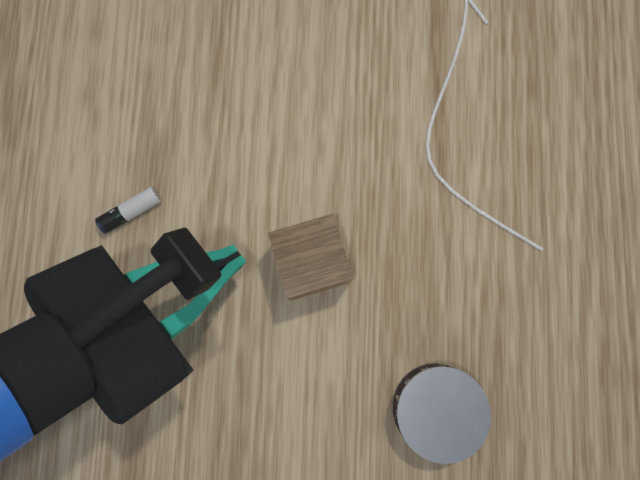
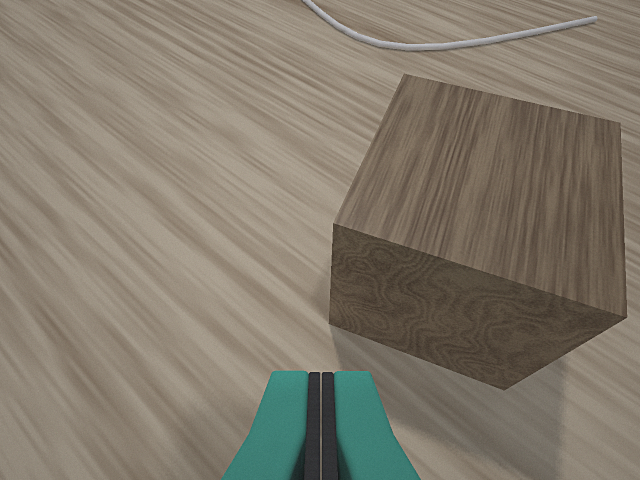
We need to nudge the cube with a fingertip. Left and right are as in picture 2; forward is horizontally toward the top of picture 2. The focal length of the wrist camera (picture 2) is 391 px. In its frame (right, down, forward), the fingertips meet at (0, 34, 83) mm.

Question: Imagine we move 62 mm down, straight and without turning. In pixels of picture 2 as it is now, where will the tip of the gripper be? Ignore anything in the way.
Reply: (321, 439)

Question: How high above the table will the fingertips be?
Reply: -15 mm

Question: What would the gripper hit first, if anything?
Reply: The table

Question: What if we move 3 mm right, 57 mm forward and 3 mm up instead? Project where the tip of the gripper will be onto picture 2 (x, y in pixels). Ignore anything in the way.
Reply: (333, 190)

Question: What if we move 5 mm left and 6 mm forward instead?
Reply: (298, 375)
